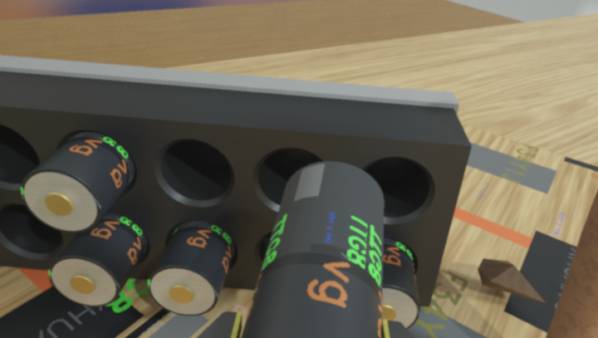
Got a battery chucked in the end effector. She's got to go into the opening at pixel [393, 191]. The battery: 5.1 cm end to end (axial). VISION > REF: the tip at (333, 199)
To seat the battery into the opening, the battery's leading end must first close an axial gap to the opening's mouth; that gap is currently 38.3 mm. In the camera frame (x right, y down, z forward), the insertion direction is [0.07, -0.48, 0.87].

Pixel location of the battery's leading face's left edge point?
(285, 198)

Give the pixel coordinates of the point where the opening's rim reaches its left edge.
(356, 193)

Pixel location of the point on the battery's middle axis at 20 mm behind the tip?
(324, 260)

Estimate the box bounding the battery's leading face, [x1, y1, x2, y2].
[285, 160, 383, 234]

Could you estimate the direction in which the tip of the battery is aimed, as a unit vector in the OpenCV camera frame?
[0.13, -0.57, 0.81]

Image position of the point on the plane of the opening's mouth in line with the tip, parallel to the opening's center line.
(338, 131)

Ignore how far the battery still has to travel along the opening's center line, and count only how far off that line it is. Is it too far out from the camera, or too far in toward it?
Too far in toward the camera, 25.6 mm.

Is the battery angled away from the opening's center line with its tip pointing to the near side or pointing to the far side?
Near side

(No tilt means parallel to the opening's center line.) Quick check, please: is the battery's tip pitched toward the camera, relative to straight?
Yes

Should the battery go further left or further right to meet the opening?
right

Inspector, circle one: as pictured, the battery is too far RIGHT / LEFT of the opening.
Left

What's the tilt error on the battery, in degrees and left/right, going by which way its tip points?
4° right

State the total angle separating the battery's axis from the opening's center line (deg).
7
